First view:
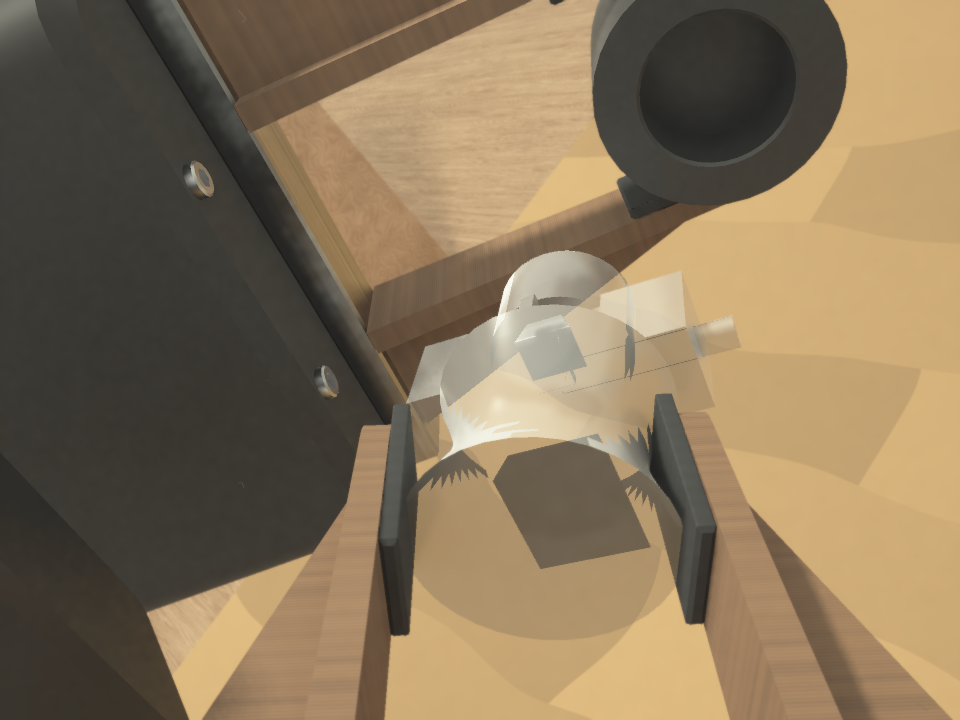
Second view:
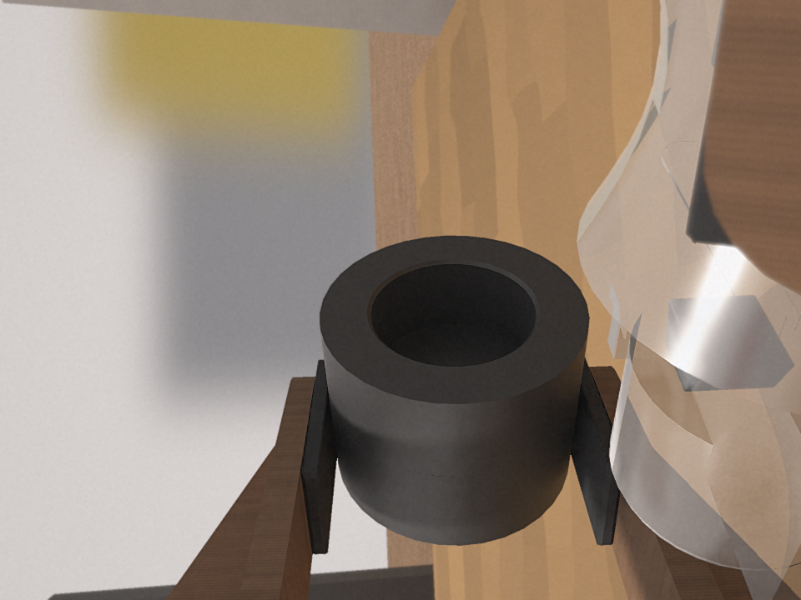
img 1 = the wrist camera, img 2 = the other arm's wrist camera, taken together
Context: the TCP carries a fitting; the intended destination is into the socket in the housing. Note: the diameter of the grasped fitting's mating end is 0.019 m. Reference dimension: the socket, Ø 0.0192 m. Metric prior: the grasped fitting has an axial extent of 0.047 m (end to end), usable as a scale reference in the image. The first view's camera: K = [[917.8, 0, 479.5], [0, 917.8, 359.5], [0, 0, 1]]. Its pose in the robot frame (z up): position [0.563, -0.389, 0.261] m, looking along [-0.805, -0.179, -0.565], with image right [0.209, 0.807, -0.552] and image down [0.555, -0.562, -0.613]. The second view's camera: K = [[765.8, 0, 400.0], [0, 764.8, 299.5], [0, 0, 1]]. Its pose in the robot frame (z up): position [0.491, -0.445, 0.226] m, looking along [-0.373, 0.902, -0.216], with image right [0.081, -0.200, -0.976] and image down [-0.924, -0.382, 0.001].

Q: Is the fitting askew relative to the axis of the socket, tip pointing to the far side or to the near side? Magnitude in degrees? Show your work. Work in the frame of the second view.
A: Tip at (723, 472)
10 mm back along its center line: (751, 392)
If it were straight, that would be at (751, 388)
The difference has a component of 4.6 px to the near side
At about 9.07 px/mm, that's 4.6 / 9.07 = 0.5 mm
Its rear end leans asin(0.5 / 10) = 3° that way, so its tip points to the far side
Final answer: Far side, 3 degrees

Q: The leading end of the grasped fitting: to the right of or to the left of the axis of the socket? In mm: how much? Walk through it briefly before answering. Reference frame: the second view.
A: Tip at (723, 472), socket at (452, 308)
Gap along the axis ≈ 3.2 mm
Pushed straight in, it lands at (715, 496)
Its miss has a component of 278.5 px right
Scale that way ≈ 10.05 px/mm
Offset = 278.5 / 10.05 = 27.7 mm
Final answer: Right, 27.7 mm

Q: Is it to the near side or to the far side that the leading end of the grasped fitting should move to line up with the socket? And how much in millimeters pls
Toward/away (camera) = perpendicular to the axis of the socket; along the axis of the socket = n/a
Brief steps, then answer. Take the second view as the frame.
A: The second view: tip at (723, 472), socket at (452, 308)
The first view: tip at (567, 306), socket at (717, 91)
Let g be the gap along the axis, d the offset away from the second view's camera, and s the offset to the right in the second view
s ≈ 27.7 mm
In the second view it looks -13.9 mm out along the axis: 0.78 g + 0.61 d - 0.12 s = -13.9
In the first view it looks -29.3 mm across the axis (right is positive): 0.94 d - 0.33 s = -29.3
Solving: g = 3.2 mm, d = -21.4 mm
Final answer: Far side, 21.4 mm
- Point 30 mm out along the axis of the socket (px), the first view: (754, 189)
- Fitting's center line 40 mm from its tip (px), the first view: (545, 499)
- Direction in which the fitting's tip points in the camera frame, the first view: [0.14, -0.56, 0.81]
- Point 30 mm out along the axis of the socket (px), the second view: (454, 54)
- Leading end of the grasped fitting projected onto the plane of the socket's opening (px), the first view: (568, 295)
